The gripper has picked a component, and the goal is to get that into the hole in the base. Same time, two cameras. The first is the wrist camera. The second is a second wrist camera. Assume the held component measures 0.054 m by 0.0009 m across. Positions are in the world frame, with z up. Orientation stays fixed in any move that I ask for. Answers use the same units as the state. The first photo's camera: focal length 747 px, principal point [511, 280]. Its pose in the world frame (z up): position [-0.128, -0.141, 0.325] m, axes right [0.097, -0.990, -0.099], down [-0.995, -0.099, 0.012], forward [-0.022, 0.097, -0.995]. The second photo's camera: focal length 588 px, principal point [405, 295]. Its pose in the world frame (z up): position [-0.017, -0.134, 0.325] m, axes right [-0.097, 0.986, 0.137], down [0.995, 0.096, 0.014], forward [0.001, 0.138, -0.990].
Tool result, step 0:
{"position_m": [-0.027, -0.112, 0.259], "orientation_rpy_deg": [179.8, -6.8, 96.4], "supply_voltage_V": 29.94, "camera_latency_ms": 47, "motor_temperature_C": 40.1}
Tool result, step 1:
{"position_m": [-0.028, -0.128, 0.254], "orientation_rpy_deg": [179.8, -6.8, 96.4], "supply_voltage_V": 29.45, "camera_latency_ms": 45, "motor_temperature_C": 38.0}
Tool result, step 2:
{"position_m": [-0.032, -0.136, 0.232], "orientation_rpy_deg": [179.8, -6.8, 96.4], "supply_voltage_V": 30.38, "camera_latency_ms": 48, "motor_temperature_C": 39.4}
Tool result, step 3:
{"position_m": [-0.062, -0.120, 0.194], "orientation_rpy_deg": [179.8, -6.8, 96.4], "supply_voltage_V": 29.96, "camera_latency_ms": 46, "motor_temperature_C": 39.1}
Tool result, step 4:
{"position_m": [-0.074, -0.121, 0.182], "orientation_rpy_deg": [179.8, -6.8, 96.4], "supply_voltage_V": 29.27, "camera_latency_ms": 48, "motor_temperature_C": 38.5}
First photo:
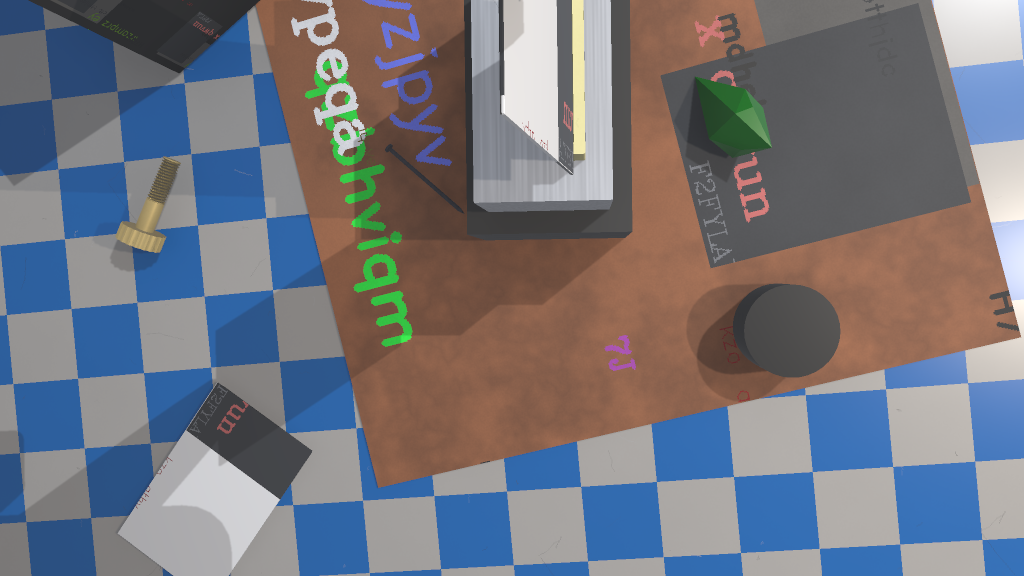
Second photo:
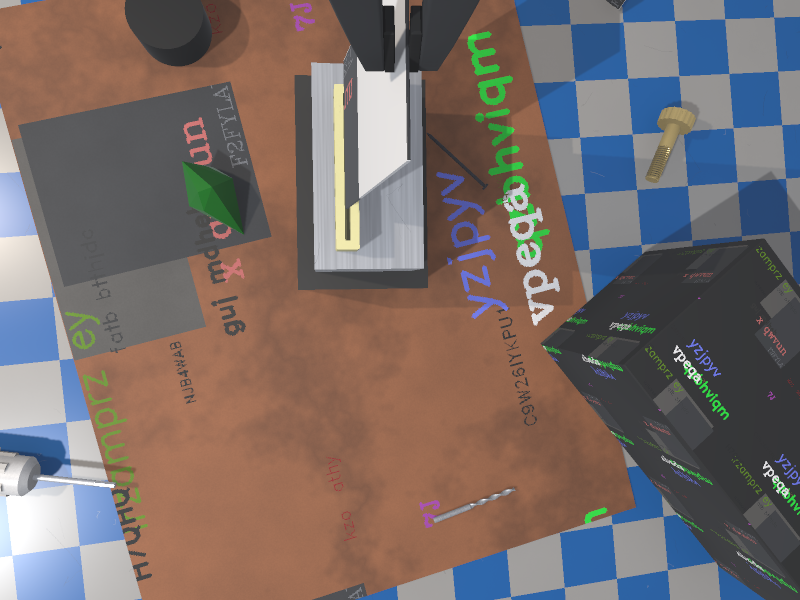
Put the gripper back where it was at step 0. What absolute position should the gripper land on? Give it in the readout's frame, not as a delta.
[-0.027, -0.112, 0.259]
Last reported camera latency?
48 ms
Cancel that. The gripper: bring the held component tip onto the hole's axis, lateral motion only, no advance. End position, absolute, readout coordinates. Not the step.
[-0.063, -0.119, 0.182]
